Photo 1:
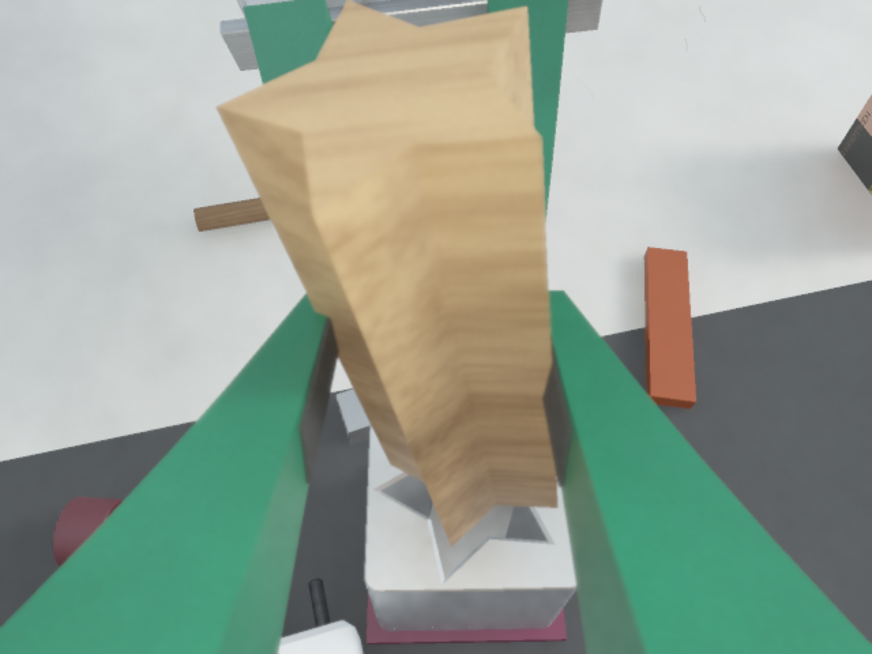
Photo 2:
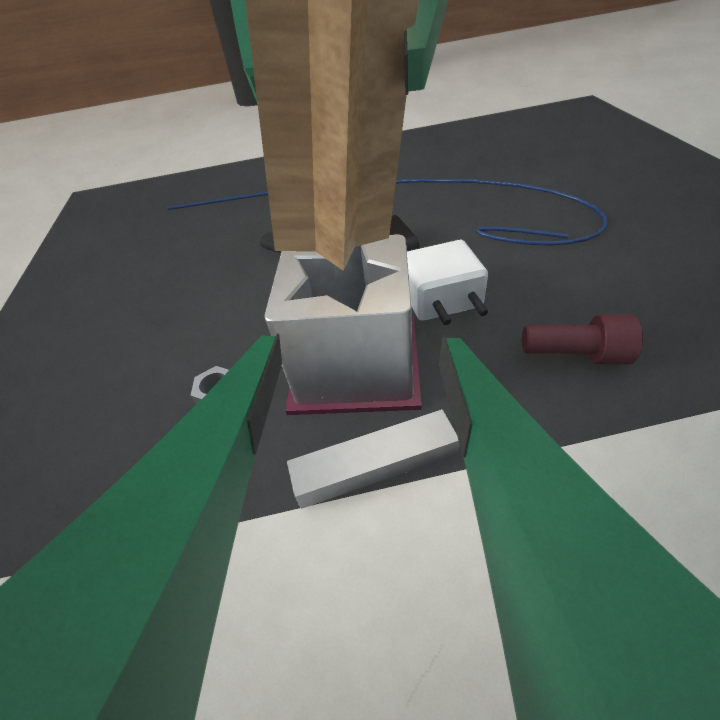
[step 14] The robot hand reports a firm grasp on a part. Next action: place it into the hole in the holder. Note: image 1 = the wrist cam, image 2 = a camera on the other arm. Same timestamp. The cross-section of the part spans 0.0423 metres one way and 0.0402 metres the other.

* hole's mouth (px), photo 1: [470, 488]
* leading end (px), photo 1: [479, 460]
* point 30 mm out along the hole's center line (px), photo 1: [476, 442]
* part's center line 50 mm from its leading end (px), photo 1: [451, 346]
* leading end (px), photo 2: [329, 233]
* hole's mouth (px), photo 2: [340, 273]
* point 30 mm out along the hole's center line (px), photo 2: [328, 203]
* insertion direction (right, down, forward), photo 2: [0.11, 0.68, 0.73]
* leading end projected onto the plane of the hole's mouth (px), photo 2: [336, 274]
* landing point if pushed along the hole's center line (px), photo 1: [475, 487]
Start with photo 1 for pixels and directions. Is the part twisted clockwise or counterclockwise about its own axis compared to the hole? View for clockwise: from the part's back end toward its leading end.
clockwise
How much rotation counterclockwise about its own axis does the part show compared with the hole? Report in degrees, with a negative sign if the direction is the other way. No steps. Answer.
-2
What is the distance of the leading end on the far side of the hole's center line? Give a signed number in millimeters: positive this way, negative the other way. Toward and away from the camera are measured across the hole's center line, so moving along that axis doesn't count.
+0.6
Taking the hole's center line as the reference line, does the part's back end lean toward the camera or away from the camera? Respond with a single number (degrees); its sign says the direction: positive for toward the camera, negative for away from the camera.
-1
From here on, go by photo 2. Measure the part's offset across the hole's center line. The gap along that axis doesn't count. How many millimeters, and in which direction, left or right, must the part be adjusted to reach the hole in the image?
1.4 mm, right
